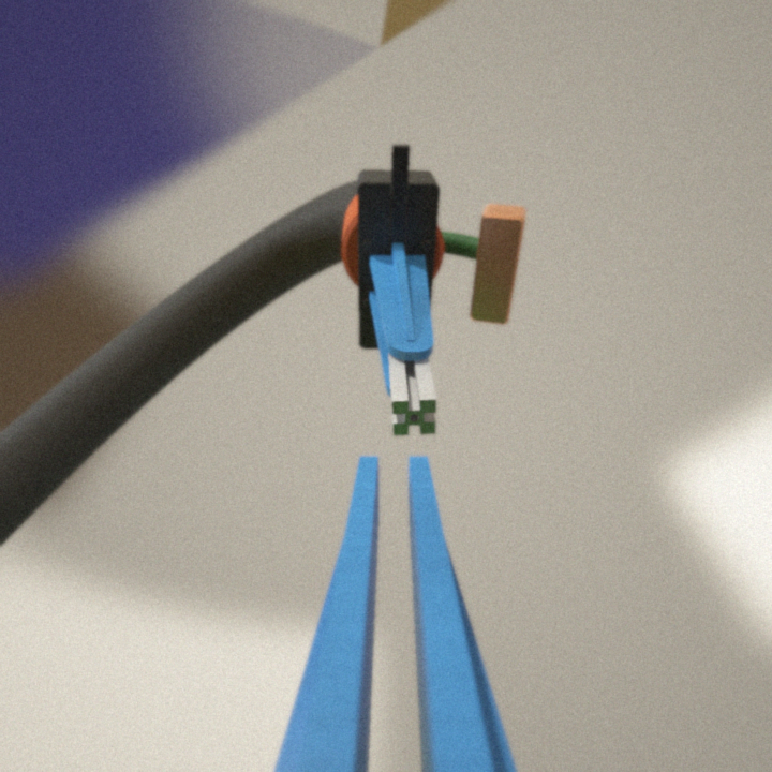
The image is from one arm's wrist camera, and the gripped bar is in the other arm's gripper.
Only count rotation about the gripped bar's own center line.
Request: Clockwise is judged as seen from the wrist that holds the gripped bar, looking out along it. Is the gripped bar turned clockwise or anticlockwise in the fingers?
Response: clockwise
